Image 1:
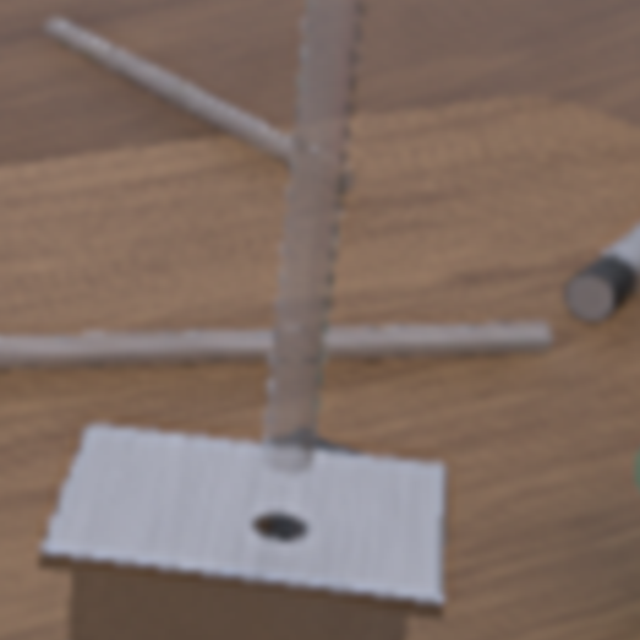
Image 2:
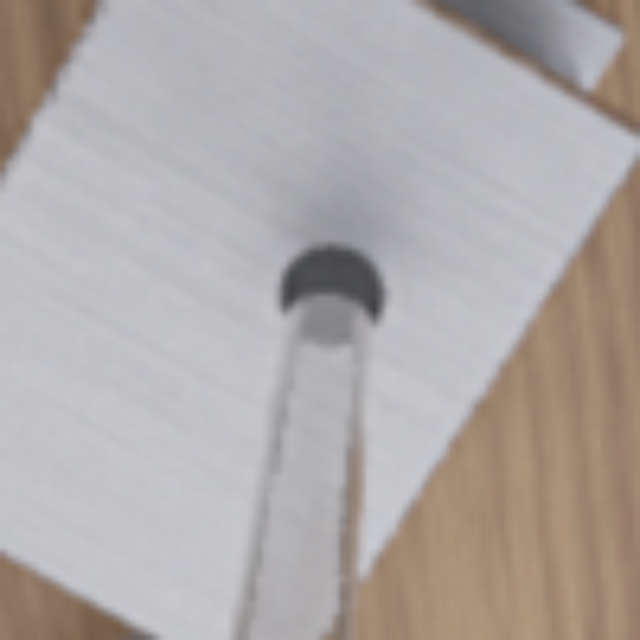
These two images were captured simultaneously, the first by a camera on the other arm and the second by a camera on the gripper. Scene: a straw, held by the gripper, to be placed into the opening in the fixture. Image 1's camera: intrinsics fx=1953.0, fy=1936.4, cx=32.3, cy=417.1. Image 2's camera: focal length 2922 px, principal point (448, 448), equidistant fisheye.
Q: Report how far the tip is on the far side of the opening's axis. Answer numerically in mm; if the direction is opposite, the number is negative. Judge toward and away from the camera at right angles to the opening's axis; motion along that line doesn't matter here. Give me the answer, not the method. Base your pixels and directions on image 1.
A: 0
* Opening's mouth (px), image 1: (280, 526)
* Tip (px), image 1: (287, 461)
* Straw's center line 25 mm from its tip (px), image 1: (307, 267)
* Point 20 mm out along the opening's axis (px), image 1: (296, 377)
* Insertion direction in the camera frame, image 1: [-0.03, 0.90, 0.44]
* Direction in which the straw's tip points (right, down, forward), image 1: [-0.03, 0.90, 0.44]
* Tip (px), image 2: (326, 341)
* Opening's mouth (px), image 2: (332, 296)
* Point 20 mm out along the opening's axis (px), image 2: (319, 402)
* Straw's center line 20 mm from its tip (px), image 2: (312, 458)
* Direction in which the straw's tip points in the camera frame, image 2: [0.00, -0.36, 0.93]
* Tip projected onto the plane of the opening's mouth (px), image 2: (332, 296)
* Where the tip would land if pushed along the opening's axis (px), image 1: (280, 526)
